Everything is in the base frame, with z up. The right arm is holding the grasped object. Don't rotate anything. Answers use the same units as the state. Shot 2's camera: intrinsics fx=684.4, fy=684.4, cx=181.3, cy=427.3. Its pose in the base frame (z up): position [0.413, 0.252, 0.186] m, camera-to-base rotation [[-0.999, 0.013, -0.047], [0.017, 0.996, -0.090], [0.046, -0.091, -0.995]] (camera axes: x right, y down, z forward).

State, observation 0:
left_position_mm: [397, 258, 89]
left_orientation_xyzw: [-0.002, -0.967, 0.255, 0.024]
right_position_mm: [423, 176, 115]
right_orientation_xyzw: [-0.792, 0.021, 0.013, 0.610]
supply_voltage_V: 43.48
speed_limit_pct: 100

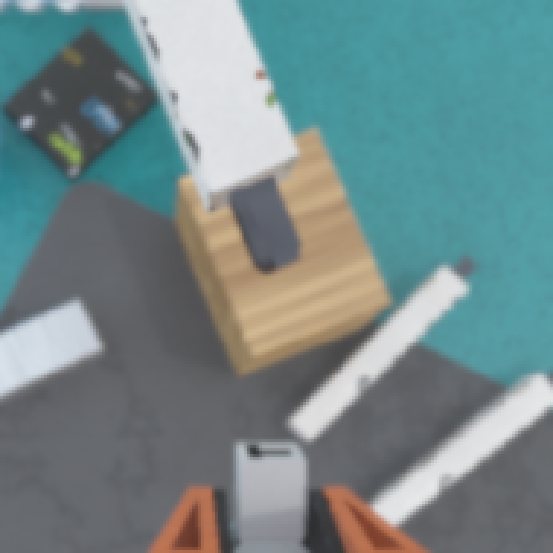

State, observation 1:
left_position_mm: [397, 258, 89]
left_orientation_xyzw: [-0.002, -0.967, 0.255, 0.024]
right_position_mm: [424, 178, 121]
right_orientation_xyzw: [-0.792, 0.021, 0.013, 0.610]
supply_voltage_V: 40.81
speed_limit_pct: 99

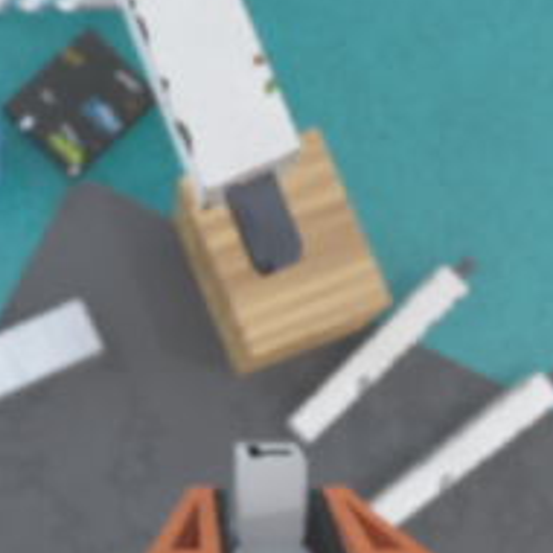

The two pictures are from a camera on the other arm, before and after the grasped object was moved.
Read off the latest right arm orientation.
[-0.792, 0.021, 0.013, 0.610]
